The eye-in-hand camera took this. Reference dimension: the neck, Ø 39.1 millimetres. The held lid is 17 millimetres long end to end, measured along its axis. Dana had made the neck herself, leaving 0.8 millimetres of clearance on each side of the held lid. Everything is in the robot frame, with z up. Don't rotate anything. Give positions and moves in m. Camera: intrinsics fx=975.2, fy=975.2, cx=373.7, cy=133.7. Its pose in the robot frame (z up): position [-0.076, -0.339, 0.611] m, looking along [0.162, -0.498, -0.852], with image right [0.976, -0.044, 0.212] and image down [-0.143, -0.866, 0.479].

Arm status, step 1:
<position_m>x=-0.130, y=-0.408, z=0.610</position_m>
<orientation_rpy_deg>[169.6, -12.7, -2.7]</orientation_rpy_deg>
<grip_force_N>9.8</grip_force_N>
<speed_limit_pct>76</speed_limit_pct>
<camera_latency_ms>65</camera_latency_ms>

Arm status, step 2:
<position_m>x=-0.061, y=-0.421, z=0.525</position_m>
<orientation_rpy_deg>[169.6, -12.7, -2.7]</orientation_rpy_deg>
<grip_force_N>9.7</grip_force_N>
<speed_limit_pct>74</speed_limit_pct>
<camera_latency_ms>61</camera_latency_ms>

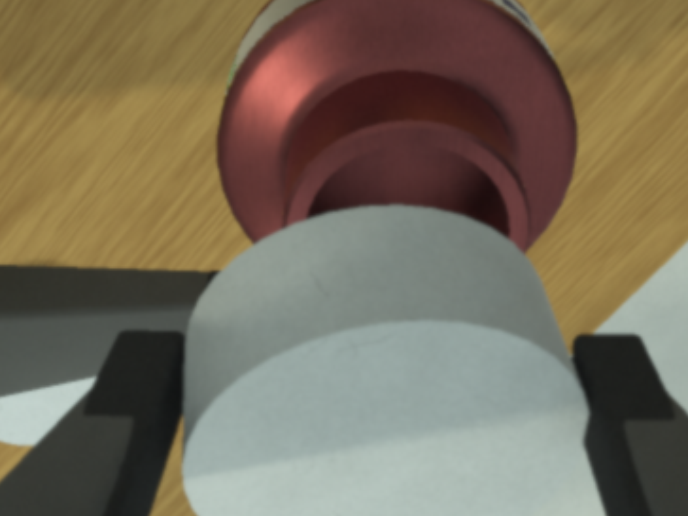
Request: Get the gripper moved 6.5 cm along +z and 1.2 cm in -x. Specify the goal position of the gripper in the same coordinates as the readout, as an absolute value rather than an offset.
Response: x=-0.073, y=-0.421, z=0.590

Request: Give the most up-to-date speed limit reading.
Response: 74%

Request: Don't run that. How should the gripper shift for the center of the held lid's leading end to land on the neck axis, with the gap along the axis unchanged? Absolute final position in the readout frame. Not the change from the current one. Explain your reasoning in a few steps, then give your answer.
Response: Now at x=-0.061, y=-0.421, z=0.525
Move by x=0.006, y=-0.007, z=0.001
x: -0.061 + 0.006 = -0.055
y: -0.421 - 0.007 = -0.428
z: 0.525 + 0.001 = 0.526
Final answer: x=-0.055, y=-0.428, z=0.526
